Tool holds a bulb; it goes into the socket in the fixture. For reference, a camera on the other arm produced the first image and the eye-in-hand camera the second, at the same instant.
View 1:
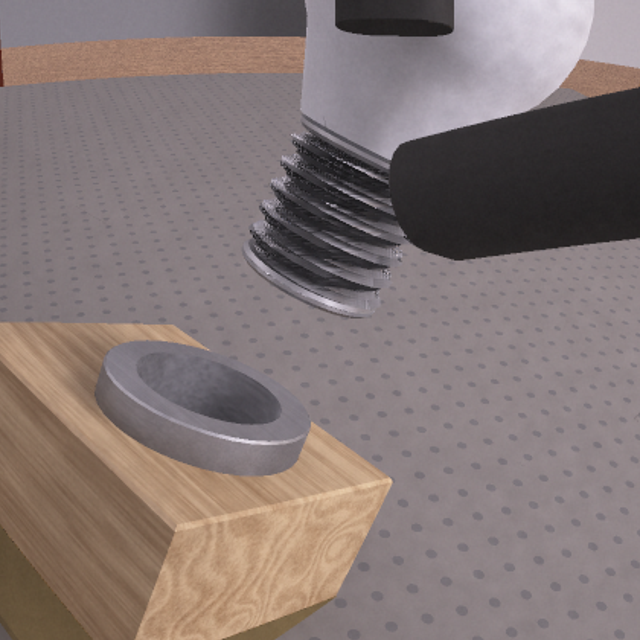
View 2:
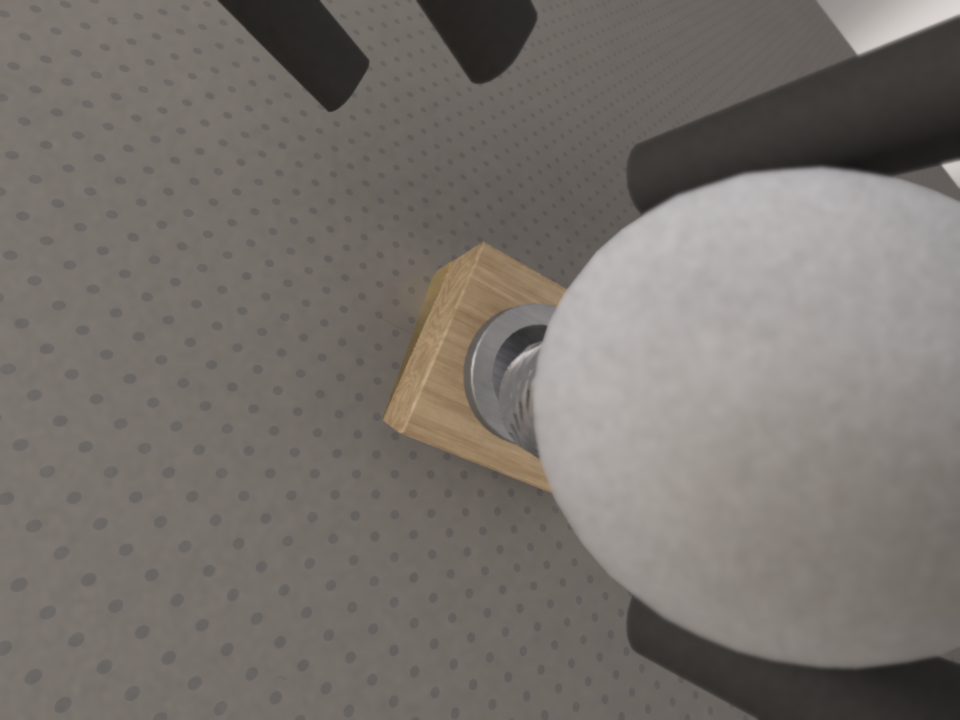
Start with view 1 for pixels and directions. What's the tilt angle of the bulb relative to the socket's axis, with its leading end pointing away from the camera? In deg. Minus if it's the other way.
5.6

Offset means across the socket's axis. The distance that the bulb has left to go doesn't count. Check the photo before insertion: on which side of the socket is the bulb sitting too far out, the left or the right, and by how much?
The right, 9.7 mm

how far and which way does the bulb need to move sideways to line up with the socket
9.7 mm left

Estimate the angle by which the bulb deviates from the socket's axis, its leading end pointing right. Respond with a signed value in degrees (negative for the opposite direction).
-5.7

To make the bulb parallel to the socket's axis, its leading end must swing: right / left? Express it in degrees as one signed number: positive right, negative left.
5.7
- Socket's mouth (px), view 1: [209, 386]
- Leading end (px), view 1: [307, 280]
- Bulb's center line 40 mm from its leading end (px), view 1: [410, 67]
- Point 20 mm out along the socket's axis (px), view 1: [246, 281]
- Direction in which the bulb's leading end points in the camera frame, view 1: [-0.36, 0.79, 0.49]
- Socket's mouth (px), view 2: [539, 375]
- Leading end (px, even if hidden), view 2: [553, 399]
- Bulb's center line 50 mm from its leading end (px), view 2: [722, 404]
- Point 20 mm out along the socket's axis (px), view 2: [580, 377]
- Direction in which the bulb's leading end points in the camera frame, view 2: [-0.23, 0.07, 0.97]
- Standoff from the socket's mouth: 23.3 mm
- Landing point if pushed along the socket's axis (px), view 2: [509, 393]
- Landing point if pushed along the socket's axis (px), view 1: [262, 401]

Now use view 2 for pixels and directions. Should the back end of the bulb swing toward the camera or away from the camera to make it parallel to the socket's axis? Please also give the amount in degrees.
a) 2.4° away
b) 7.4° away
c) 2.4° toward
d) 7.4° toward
b

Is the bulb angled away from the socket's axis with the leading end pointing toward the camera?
No
